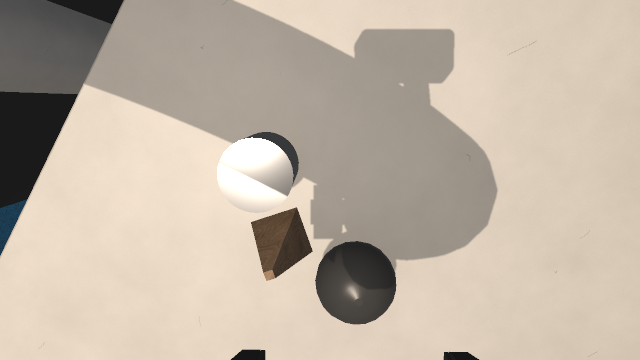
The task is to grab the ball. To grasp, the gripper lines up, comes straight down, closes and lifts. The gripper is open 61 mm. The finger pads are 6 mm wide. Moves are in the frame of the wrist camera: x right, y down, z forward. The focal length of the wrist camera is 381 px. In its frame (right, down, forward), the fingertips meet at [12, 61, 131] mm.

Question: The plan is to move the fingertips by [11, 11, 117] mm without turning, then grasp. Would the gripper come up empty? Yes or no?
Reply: No
